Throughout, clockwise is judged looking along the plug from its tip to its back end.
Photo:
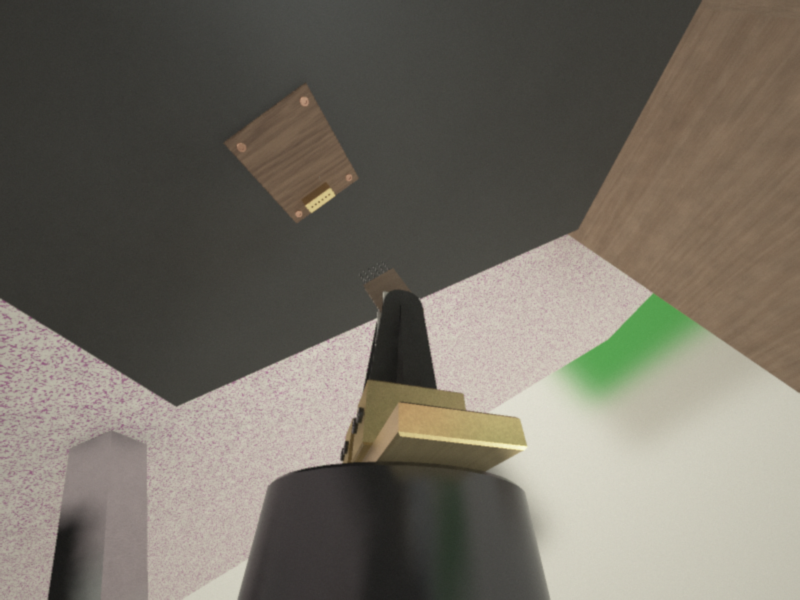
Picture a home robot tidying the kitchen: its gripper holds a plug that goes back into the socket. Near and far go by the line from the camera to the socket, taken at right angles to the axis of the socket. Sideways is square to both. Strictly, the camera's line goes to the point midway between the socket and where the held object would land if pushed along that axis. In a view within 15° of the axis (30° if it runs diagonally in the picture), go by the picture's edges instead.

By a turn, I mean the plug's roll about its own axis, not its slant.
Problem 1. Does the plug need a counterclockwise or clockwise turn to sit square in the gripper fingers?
Counterclockwise
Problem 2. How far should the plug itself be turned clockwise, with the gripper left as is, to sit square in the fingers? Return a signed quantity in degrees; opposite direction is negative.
-26
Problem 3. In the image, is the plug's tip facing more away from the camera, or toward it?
Away
